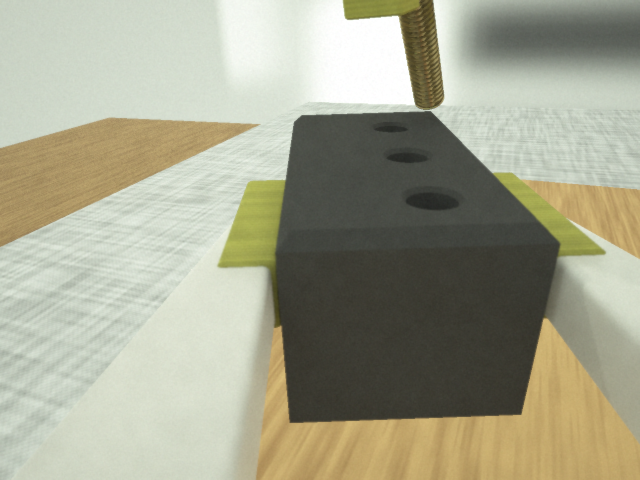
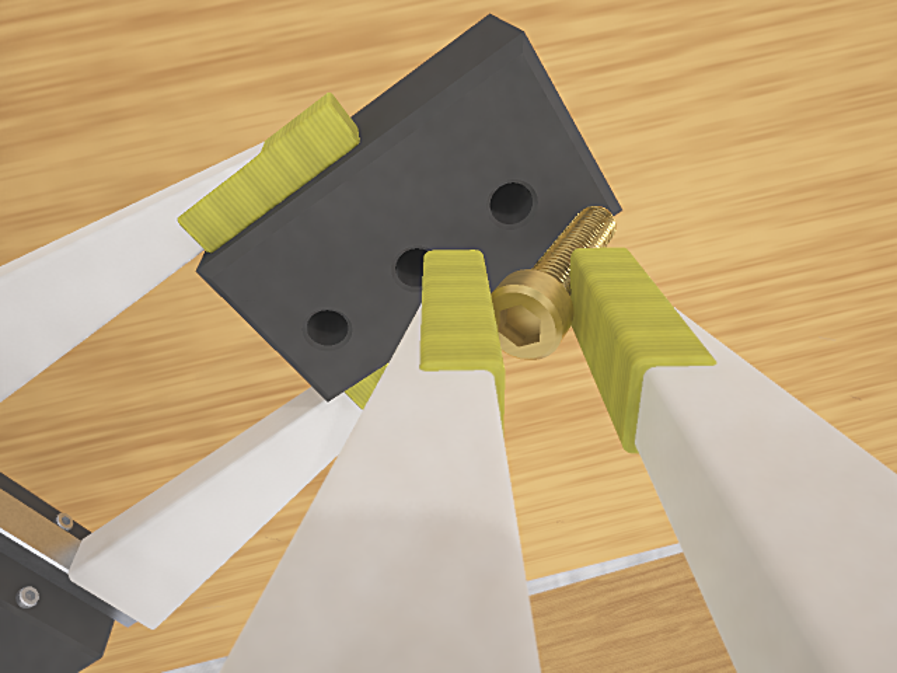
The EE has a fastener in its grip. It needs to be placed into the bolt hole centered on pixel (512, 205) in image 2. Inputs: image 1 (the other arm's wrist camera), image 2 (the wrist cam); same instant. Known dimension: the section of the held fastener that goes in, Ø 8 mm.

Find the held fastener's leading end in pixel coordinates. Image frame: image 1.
[429, 99]

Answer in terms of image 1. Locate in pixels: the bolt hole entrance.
[391, 126]

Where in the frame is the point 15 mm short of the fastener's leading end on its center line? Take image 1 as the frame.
[422, 51]

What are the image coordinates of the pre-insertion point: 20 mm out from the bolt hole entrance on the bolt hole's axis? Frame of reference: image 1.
[394, 37]

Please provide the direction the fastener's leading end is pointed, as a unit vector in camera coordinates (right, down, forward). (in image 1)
[0.29, 0.52, 0.81]

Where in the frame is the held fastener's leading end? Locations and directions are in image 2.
[596, 224]

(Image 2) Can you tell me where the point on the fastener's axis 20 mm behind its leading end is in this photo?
[563, 267]

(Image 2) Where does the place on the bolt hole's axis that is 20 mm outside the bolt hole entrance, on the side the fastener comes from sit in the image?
[537, 246]

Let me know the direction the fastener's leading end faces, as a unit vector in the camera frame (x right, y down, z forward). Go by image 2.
[0.43, -0.48, 0.76]

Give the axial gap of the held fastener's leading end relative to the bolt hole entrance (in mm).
3.8

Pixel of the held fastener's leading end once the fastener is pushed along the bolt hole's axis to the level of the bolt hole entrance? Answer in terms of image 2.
[589, 217]

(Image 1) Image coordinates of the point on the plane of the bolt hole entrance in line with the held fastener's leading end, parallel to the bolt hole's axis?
[428, 114]

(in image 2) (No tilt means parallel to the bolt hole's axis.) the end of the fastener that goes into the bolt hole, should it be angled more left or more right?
left

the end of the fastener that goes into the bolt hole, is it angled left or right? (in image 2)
right

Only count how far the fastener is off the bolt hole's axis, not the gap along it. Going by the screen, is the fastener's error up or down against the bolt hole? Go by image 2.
The error is down on the screen.

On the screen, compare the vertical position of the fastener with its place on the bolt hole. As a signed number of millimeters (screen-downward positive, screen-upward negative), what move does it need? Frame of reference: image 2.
-3.2 mm

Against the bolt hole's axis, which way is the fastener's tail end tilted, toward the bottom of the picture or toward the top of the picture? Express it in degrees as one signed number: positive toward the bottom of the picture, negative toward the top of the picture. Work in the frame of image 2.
+1.6

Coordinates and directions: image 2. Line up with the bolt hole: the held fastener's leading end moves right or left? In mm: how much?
15.6 mm left

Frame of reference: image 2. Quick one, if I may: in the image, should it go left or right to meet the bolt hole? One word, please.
left

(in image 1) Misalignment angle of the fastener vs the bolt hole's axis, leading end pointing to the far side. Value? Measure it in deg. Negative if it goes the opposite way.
+31.6

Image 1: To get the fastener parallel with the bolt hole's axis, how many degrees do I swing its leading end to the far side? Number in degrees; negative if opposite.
-31.6
